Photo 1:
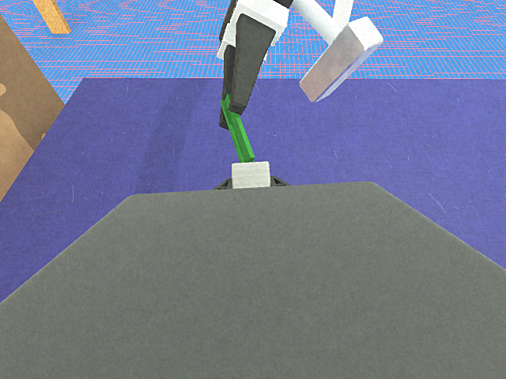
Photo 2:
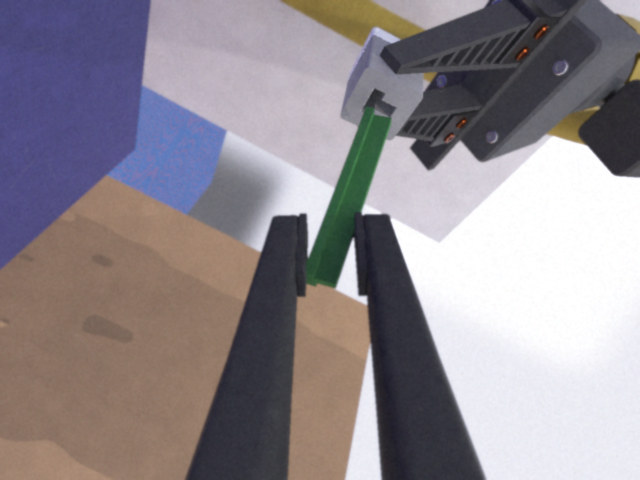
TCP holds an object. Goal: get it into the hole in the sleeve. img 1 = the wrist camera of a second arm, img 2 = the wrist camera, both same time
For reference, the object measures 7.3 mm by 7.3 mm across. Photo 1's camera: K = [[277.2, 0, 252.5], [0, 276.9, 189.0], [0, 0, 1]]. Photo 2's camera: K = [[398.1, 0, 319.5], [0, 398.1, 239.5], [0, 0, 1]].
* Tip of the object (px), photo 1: [250, 162]
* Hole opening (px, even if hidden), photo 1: [250, 172]
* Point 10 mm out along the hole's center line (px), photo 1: [249, 155]
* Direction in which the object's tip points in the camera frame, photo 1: [0.28, 0.81, -0.52]
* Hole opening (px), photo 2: [380, 106]
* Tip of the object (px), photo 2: [378, 118]
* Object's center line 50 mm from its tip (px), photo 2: [321, 278]
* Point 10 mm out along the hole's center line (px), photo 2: [377, 127]
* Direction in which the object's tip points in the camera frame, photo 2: [0.32, -0.84, 0.43]
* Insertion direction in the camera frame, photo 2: [0.16, -0.78, 0.61]
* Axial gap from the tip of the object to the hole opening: 6 mm
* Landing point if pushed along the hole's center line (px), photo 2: [380, 106]
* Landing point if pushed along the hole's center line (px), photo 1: [250, 172]

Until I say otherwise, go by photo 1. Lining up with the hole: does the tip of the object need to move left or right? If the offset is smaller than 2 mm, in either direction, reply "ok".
ok

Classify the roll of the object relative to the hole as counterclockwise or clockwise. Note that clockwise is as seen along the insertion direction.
Counterclockwise

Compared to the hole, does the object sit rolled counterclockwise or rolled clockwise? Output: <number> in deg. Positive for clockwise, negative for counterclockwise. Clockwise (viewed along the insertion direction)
-25.0

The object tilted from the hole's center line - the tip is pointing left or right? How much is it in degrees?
Right, 13.1 degrees

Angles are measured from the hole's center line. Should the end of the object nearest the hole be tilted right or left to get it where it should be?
left

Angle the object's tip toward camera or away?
away

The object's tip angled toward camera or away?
toward

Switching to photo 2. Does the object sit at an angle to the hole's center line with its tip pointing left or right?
Right

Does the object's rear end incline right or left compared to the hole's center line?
Left

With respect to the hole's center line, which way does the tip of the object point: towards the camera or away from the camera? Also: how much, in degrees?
Towards, 10.3 degrees
